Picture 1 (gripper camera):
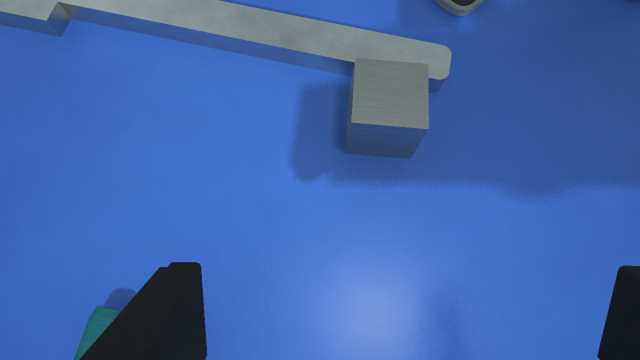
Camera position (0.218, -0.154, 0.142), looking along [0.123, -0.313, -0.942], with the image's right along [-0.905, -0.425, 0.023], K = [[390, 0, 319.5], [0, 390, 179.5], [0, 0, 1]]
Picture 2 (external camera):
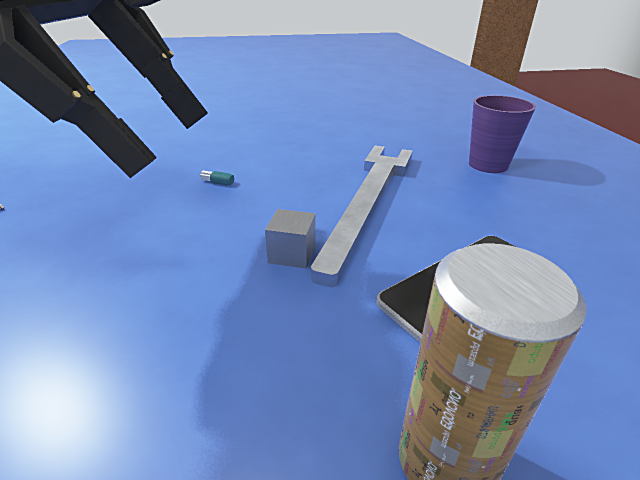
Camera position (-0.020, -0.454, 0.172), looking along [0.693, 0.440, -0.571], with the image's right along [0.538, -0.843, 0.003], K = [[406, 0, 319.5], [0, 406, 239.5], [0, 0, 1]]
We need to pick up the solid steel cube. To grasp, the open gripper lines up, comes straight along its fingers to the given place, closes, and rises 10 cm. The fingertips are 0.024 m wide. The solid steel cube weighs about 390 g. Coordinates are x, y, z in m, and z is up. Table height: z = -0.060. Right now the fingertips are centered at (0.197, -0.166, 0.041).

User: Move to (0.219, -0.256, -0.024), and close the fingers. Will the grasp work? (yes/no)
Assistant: yes

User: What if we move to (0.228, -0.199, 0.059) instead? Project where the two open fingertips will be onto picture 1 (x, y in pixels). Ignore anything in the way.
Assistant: (144, 120) and (559, 126)

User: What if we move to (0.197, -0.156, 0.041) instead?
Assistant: (183, 350) and (598, 351)
